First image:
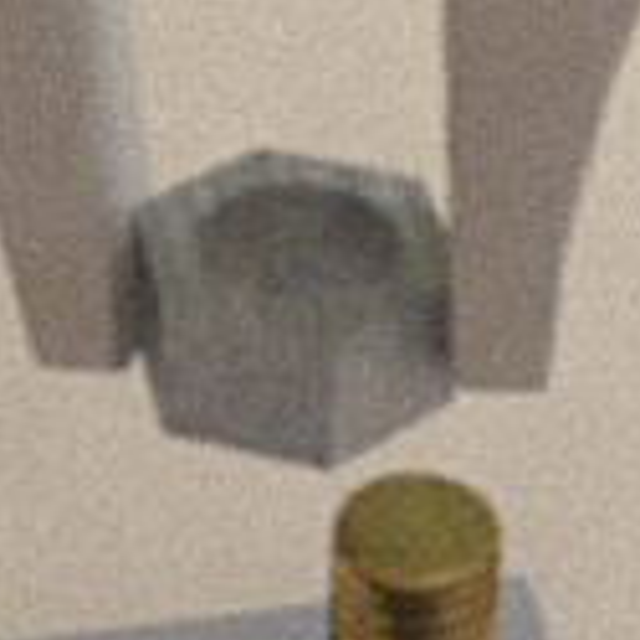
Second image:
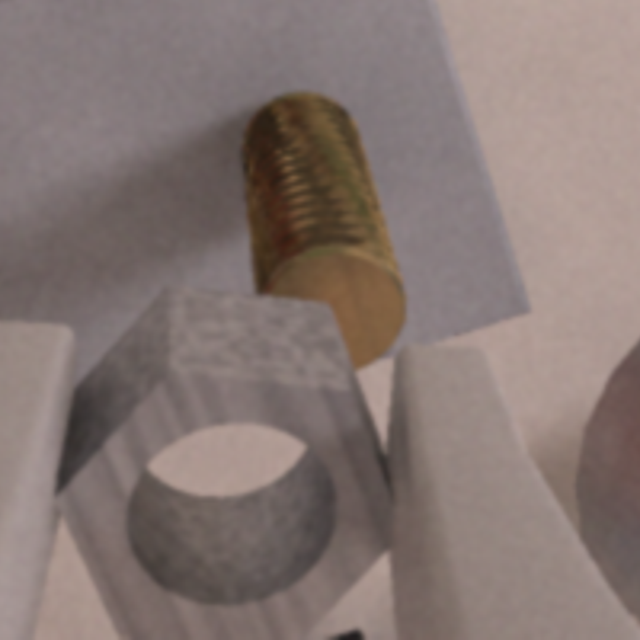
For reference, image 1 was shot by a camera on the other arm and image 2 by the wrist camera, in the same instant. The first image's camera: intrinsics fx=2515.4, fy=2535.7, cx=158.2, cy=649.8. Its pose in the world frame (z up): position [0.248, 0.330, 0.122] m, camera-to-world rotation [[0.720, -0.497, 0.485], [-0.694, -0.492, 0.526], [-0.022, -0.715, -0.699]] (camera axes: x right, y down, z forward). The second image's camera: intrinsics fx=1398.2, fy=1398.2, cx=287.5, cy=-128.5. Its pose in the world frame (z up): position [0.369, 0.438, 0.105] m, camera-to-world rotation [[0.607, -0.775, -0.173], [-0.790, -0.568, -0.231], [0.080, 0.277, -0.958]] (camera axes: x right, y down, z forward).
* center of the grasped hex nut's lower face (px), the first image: [290, 371]
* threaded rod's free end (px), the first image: [417, 523]
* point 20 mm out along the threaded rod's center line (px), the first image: [436, 231]
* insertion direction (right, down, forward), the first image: [0.02, 0.72, 0.70]
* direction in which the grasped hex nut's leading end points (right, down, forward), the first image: [0.00, 0.74, 0.68]
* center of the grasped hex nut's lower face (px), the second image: [223, 414]
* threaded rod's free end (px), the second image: [333, 315]
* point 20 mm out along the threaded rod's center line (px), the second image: [376, 541]
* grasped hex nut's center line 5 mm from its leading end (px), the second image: [228, 471]
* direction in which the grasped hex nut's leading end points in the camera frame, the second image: [-0.10, -0.24, 0.96]
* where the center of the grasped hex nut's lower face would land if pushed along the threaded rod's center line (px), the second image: [217, 315]
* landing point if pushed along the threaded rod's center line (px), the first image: [288, 508]
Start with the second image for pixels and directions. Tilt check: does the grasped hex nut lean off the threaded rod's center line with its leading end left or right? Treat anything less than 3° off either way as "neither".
neither
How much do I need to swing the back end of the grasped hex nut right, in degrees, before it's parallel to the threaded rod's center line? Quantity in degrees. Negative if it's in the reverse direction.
-1
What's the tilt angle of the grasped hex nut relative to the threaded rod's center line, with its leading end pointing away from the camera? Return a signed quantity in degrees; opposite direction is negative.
2
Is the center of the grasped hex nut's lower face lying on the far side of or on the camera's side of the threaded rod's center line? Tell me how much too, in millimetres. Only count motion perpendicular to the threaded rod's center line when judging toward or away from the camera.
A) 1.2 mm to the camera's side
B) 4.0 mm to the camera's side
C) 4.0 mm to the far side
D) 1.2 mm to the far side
A
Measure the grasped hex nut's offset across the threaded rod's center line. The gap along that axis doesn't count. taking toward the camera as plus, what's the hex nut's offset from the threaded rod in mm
+1.2 mm
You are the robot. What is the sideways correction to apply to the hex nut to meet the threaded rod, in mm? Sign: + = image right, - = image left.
+7.4 mm
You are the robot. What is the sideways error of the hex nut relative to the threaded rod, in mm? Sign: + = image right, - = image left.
-7.4 mm
